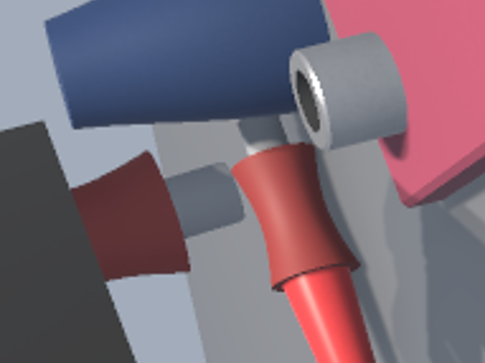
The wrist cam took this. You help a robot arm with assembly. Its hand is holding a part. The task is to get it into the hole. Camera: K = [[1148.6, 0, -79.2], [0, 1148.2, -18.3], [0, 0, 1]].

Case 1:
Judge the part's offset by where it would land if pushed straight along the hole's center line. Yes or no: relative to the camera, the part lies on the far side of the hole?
Yes
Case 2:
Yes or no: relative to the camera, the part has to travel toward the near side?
Yes
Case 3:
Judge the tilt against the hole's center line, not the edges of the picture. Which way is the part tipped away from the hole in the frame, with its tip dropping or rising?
rising
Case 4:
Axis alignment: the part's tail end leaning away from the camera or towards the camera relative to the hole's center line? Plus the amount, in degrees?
2° towards
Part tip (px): [232, 190]
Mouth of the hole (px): [307, 101]
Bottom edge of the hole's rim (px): [317, 132]
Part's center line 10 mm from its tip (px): [150, 216]
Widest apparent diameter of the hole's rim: 66 px
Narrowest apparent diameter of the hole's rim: 15 px
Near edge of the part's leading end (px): [238, 190]
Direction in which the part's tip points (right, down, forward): [0.96, -0.30, -0.02]
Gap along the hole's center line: 10.5 mm
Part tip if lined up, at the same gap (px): [217, 124]
